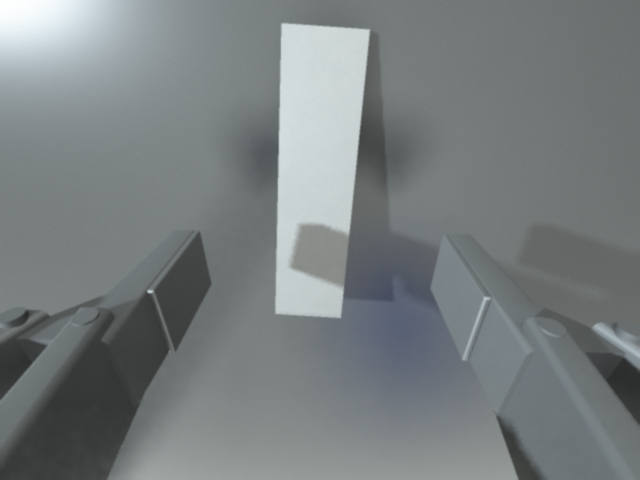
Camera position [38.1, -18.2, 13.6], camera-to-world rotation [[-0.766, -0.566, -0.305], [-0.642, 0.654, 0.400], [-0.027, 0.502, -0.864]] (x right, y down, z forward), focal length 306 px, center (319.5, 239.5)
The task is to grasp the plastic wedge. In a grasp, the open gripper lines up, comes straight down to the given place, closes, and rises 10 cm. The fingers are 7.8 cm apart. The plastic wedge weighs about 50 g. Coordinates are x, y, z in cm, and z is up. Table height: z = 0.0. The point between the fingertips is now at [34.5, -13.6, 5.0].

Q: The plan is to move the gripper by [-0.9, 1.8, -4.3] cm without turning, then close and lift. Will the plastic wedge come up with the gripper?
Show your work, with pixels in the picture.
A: Open fingertips: [235, 243] and [392, 246]
Their height above the table: 0.7 cm
Way in: clear.
The fingers overlap it by 1.7 cm from their tips.
Width at the pads: 3.2 cm
Once gripped, the pads press on it head-on.
Weight: about 50 g
Center of mass: [314, 220], 1.5 cm horizontally from the middle of where it's gripped
The pads can hold that.
Answer: Yes

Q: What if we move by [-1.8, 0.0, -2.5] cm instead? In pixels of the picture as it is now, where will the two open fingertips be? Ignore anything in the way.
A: [262, 248] and [445, 251]

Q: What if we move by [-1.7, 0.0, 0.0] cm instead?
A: [248, 284] and [467, 288]

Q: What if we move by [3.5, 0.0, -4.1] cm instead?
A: [167, 159] and [352, 161]

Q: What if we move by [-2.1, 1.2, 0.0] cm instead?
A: [239, 307] and [447, 312]

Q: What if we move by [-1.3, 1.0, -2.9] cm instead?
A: [242, 251] and [417, 254]
